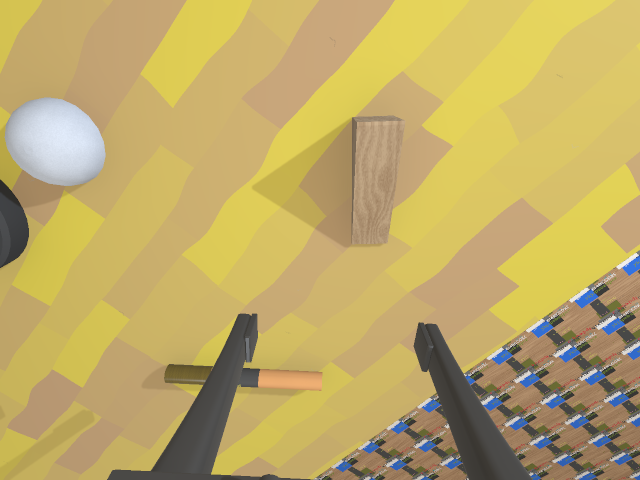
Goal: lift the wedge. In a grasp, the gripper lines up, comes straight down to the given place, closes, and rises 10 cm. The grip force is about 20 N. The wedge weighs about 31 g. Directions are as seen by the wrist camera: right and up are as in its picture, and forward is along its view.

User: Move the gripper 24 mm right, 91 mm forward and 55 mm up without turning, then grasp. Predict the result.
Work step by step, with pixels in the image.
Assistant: Open fingertips: (317, 210) and (413, 215)
Their height above the table: 21 mm
Way in: clear.
Between the pads: nothing. They close 4 mm short of it.
Answer: The fingers miss it, and close on air.
